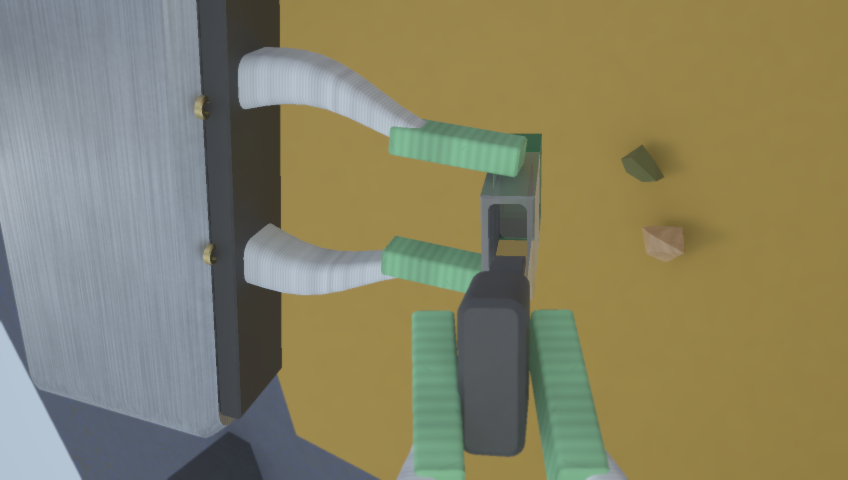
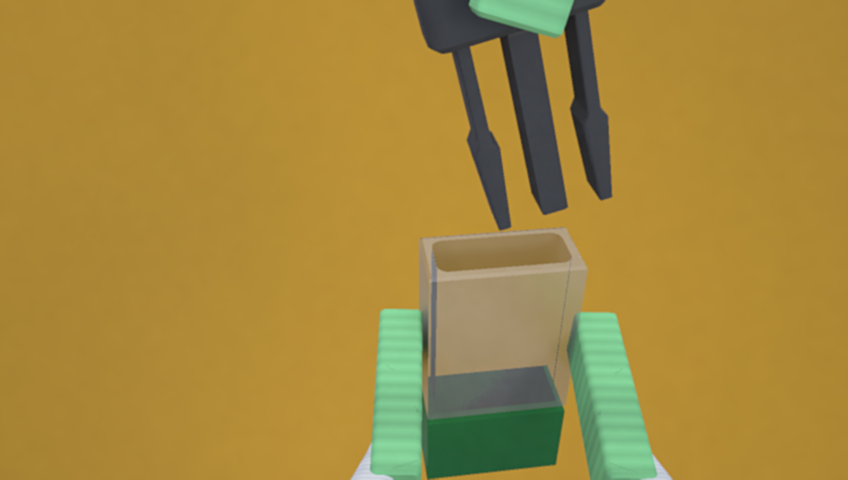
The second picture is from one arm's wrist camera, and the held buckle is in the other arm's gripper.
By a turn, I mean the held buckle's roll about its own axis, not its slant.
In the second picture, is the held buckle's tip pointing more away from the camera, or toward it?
Away
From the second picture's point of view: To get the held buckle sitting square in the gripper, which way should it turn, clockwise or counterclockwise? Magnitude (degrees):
Clockwise, 1 degree
